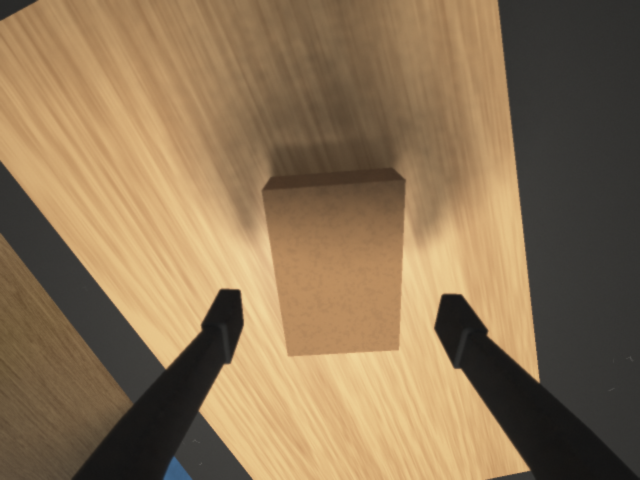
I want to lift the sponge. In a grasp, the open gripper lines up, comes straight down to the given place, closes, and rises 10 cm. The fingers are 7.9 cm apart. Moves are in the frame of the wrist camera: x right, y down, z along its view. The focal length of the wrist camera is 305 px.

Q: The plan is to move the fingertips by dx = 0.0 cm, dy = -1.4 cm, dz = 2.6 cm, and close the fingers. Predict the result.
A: It's held firmly, and lifts cleanly.

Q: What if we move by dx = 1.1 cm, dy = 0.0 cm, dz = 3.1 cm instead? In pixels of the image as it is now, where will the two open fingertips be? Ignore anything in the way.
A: [279, 293] and [434, 297]

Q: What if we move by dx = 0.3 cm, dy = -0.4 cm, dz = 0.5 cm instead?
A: [253, 296] and [440, 300]

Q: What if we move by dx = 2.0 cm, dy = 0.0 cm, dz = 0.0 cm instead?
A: [292, 307] and [486, 311]
